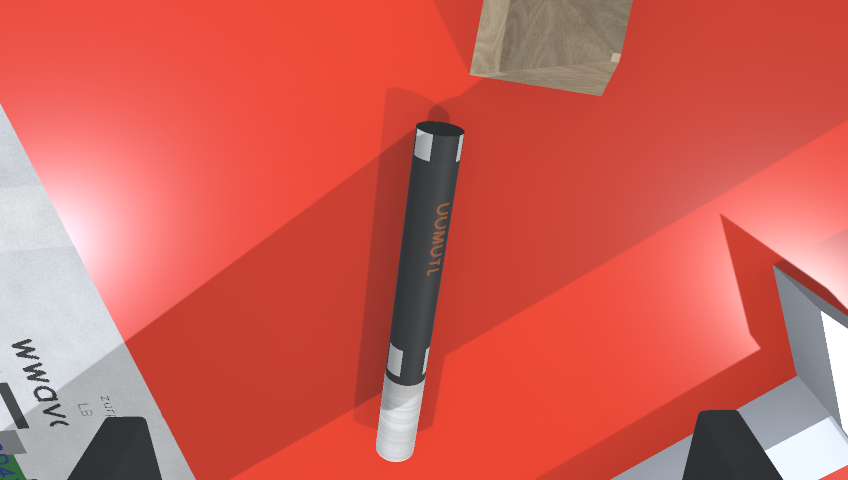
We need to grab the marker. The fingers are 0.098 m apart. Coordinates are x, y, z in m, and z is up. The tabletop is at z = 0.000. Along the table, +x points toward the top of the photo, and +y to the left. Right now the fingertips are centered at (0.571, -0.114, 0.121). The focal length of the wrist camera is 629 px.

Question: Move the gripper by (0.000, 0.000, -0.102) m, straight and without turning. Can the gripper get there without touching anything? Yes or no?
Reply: Yes

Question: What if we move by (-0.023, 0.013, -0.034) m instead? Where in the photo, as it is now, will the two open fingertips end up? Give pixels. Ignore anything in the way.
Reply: (177, 427) and (567, 423)
